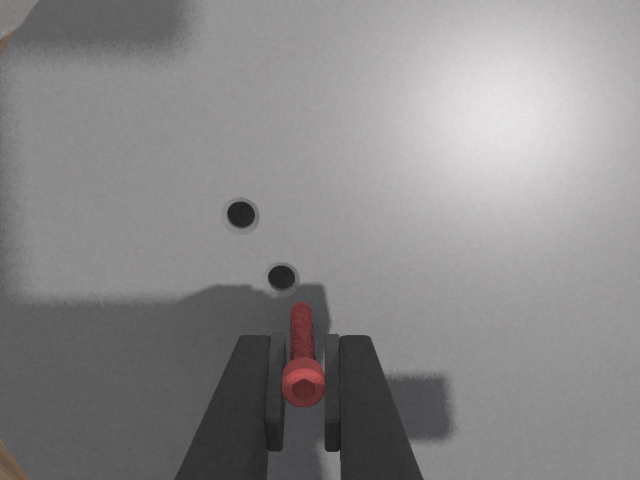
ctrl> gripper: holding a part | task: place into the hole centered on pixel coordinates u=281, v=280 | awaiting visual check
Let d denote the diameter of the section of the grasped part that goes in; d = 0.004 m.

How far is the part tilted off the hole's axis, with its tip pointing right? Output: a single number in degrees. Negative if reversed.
-1
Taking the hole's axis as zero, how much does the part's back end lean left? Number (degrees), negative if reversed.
-1
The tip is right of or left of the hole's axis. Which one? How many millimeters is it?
Right, 4.1 mm
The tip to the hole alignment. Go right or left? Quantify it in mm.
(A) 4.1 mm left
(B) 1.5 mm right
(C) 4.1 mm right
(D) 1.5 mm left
A
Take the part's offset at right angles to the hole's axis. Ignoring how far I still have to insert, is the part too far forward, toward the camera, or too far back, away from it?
It's too far back.
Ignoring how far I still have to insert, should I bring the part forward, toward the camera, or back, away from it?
I should bring it forward.
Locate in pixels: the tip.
x=301, y=311
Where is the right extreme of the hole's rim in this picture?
x=295, y=281
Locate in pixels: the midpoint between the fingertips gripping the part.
x=305, y=349
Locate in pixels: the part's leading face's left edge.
x=290, y=310
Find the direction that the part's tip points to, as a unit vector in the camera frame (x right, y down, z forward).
[-0.03, -0.28, 0.96]
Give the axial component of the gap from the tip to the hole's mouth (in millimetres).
0.7 mm
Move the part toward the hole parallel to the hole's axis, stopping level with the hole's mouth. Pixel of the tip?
x=301, y=309
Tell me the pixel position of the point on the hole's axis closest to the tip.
x=281, y=281
